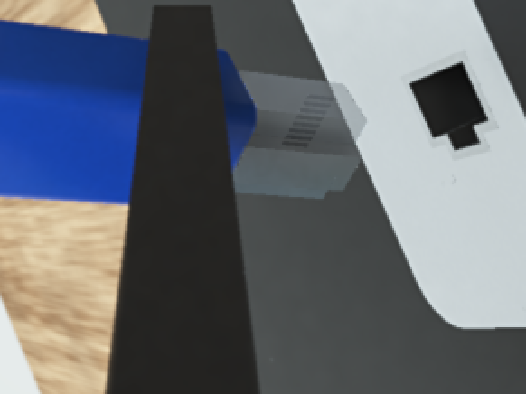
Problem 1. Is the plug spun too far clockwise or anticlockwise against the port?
anticlockwise
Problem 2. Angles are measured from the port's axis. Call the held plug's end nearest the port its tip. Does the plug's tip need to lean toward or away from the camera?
It needs to lean toward the camera.
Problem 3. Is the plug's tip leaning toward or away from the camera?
It's leaning away from the camera.
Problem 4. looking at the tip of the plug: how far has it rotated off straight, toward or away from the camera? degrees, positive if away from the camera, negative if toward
+11°
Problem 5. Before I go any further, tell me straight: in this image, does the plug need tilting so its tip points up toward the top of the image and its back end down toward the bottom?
Yes
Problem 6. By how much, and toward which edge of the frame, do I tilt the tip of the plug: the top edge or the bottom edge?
25° toward the top edge
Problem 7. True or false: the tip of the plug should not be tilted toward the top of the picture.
False
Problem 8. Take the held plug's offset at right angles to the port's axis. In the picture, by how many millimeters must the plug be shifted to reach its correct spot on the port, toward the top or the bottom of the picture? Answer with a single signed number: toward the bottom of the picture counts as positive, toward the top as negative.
+1 mm
